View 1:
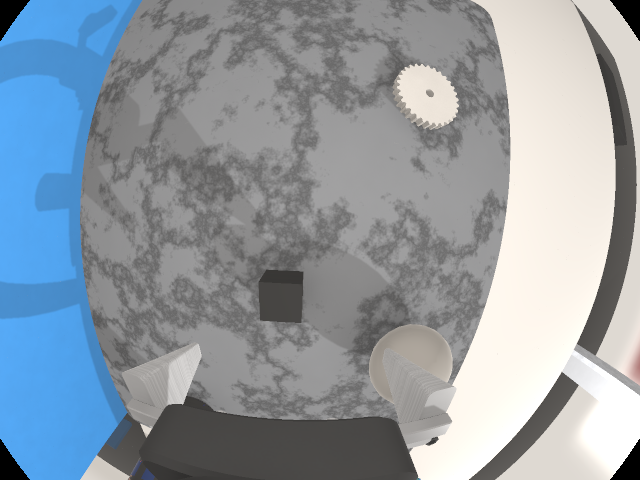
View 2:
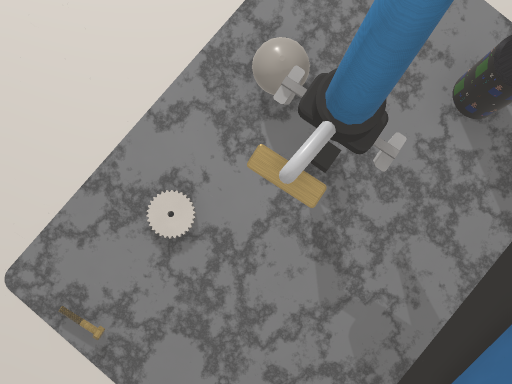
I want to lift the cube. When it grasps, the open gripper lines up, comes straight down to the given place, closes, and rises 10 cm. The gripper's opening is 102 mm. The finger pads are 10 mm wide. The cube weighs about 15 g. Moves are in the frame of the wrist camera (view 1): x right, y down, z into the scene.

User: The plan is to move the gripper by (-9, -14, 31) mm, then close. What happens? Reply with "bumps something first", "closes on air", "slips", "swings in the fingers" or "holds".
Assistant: holds

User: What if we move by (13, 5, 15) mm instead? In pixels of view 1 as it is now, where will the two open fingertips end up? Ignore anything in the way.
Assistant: (230, 348) and (396, 349)

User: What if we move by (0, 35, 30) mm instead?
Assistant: (226, 374) and (368, 377)
